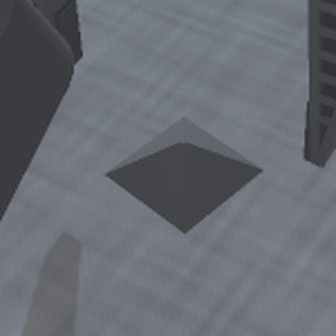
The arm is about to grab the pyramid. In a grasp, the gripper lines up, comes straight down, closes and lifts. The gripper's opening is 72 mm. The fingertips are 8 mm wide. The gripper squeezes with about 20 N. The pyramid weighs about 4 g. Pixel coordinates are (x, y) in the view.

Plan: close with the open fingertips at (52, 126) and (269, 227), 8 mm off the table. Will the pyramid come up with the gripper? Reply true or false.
false
